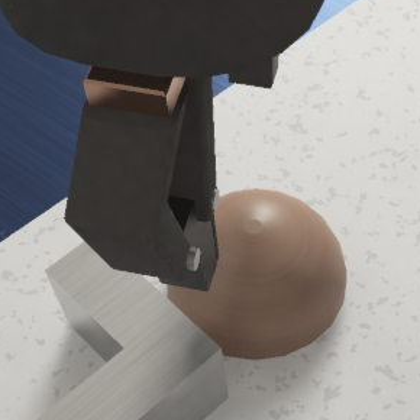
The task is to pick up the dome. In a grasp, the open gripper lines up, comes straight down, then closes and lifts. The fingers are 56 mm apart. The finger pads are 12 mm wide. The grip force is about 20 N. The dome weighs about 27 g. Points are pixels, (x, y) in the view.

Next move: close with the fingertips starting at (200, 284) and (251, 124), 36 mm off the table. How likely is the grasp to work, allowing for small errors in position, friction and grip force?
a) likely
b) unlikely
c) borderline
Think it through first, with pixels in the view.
Way in: clear.
Between the pads: nothing. They close 9 mm short of it.
Answer: b
